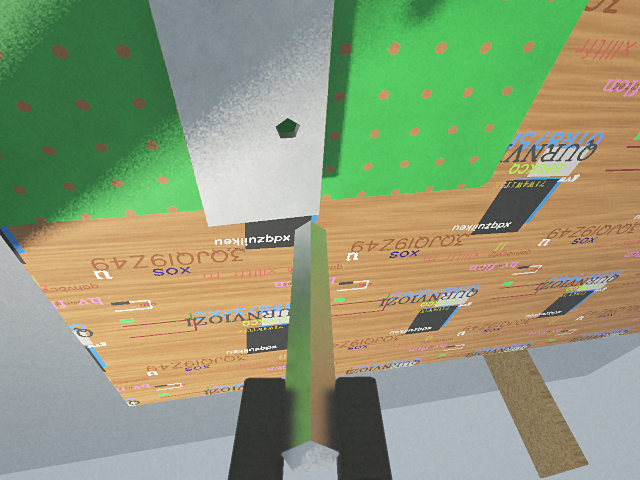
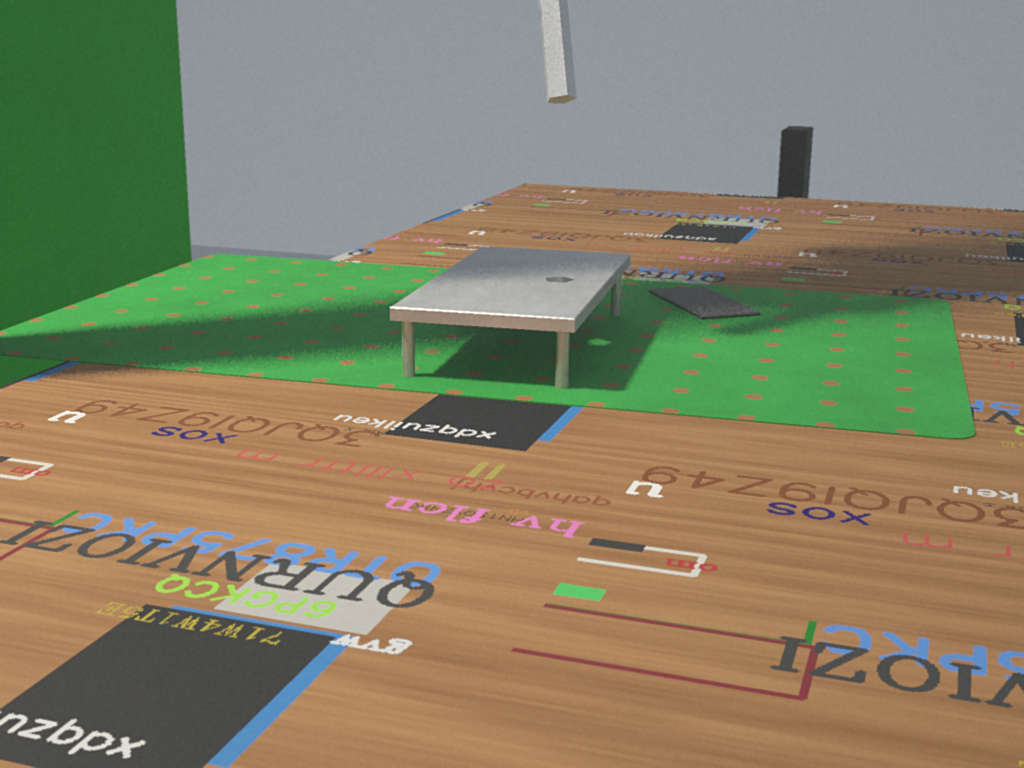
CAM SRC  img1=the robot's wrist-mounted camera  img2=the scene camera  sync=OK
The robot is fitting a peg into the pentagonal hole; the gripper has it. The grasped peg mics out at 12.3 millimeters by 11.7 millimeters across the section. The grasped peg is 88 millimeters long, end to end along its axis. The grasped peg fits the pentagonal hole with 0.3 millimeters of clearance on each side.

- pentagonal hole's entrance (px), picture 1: [287, 129]
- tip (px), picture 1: [310, 234]
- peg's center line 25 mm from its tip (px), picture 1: [310, 272]
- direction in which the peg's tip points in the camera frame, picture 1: [-0.02, -0.54, 0.84]
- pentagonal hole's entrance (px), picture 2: [559, 279]
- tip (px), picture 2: [561, 99]
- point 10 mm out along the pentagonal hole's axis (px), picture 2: [559, 256]
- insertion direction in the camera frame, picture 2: [-0.01, 0.96, 0.28]
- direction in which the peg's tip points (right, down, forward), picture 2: [0.09, 0.99, -0.07]
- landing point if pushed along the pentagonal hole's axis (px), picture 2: [557, 277]
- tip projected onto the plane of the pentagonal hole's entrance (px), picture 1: [285, 123]
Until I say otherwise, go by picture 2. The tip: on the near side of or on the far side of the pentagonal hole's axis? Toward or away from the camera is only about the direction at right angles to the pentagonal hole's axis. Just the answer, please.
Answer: far side
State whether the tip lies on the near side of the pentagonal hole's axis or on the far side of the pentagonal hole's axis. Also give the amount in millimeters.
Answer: 3.8 mm to the far side
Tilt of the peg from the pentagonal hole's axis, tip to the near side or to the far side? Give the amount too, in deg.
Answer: 20° to the near side
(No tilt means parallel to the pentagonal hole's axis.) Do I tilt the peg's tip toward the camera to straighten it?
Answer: No.
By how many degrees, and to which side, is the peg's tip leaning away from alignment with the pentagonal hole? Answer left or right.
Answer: 6 degrees, right
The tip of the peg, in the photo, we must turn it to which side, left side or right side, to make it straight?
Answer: left
